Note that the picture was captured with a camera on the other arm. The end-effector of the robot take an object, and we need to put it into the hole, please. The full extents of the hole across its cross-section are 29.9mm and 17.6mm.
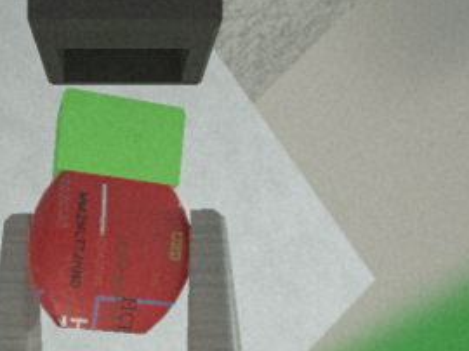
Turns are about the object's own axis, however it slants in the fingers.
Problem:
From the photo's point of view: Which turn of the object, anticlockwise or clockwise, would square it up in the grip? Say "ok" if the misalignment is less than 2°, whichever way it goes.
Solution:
Anticlockwise
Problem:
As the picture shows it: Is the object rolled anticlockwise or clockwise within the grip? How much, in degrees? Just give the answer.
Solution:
Clockwise, 31°
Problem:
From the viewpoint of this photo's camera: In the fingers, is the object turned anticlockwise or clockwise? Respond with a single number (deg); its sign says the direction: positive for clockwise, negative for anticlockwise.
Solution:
31
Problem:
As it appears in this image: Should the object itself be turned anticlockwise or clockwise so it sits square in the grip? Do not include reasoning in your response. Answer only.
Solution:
Anticlockwise
